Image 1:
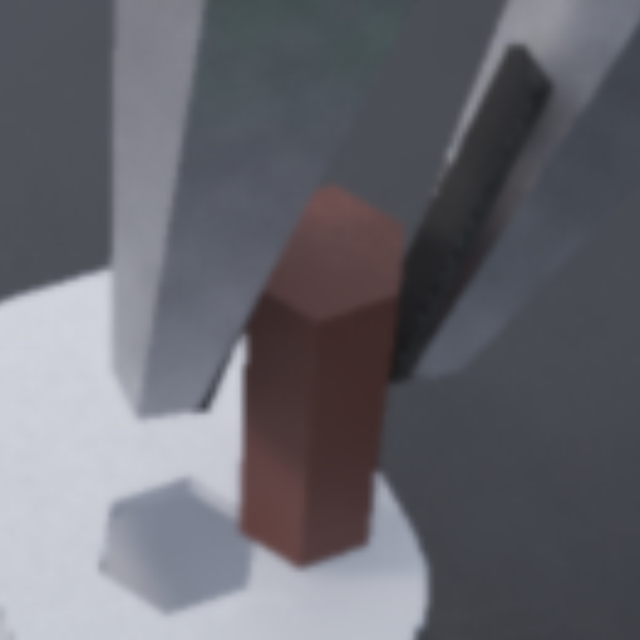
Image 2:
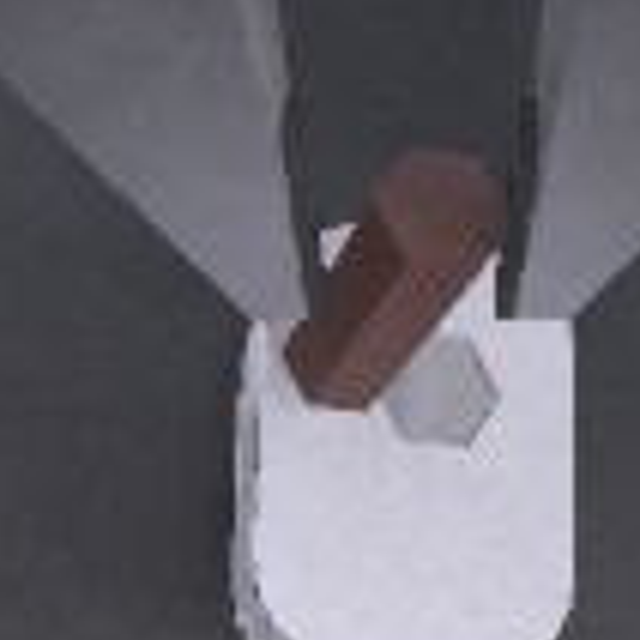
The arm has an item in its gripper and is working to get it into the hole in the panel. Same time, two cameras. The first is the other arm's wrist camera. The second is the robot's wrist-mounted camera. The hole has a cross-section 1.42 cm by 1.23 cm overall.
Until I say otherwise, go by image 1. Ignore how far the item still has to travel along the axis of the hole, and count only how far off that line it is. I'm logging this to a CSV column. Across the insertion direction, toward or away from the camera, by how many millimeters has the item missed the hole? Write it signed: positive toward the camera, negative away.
-3.4

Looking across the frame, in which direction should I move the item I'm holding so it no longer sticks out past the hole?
To the left.

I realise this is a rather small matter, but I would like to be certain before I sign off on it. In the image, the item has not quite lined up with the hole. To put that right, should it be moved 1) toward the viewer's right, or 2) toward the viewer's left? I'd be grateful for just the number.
2

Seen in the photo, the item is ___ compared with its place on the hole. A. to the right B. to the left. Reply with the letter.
A

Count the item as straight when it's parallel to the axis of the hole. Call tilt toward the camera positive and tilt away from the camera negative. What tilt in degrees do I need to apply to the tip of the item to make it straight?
+4°
